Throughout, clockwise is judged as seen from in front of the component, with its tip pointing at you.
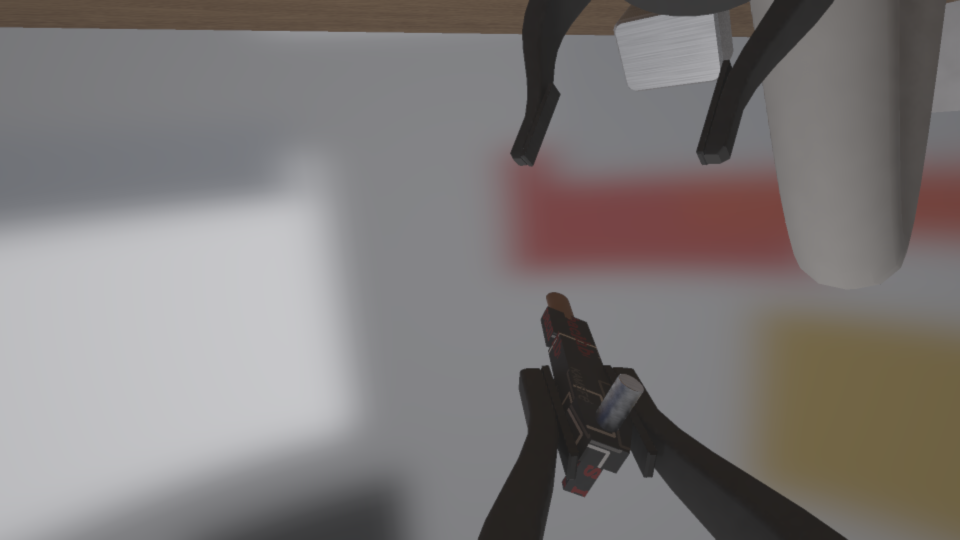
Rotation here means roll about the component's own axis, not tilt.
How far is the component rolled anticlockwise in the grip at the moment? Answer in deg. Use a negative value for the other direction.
21
